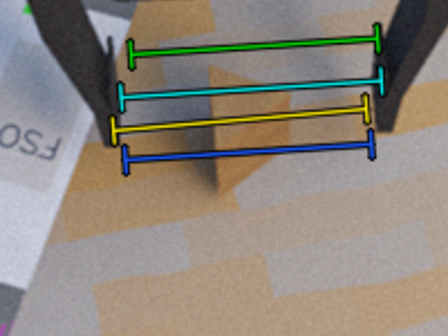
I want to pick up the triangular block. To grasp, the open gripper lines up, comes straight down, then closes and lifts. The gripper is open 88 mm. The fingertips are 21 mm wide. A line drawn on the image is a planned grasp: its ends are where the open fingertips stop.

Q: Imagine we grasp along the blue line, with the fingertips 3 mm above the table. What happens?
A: It's held firmly, and lifts cleanly.
